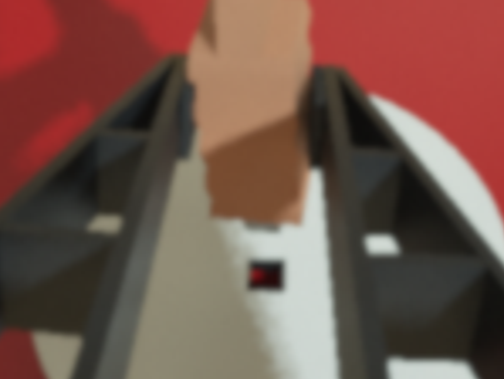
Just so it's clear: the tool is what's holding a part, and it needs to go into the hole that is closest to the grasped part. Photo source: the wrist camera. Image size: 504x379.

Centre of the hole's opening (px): x=266, y=275
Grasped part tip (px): x=266, y=219
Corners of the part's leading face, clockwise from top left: x=251, y=203, x=286, y=206, x=281, y=234, x=244, y=231
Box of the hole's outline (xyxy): [247, 258, 286, 292]
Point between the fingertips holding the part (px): x=254, y=91
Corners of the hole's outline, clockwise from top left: x=249, y=258, x=286, y=259, x=284, y=292, x=247, y=291
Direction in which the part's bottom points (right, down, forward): [0.05, 0.75, 0.66]
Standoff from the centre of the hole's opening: 19.4 mm
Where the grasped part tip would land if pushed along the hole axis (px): x=266, y=274
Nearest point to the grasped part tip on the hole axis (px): x=265, y=219
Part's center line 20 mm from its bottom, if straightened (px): x=264, y=146
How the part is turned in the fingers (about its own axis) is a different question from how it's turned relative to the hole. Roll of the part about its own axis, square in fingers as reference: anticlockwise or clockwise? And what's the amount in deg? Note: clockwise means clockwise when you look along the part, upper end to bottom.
Hard to tell from this view: somewhere between 13.0° clockwise and 15.0° anticlockwise. I'd look again from closer, or from another side.
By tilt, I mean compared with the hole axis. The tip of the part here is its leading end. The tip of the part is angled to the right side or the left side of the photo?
It is angled to the right side.
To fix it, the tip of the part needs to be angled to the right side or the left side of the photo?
It needs to be angled to the left side.
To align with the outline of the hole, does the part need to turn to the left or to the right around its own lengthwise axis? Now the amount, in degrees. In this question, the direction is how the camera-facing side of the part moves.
Hard to tell from this view: somewhere between 6.0° left and 22.0° right. A closer look or another angle would help.
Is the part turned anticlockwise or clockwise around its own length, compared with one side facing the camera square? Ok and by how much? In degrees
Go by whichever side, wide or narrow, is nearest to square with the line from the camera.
Hard to tell from this view: somewhere between 31.0° clockwise and 4.0° clockwise. A closer look or another angle would help.
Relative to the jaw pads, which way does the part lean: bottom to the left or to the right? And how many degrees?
6.9° right
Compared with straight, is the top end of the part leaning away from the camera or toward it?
Away
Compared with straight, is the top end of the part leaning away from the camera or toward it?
Away
